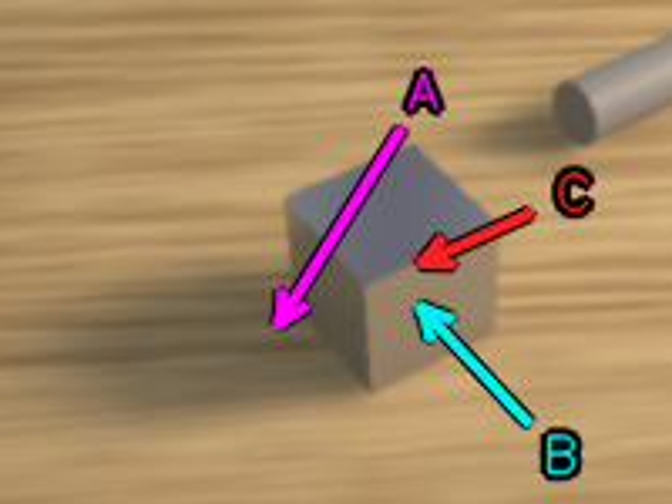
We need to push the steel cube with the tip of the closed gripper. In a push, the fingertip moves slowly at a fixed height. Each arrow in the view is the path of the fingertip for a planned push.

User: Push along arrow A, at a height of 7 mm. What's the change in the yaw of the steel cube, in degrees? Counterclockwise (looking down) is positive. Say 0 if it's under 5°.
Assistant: 31
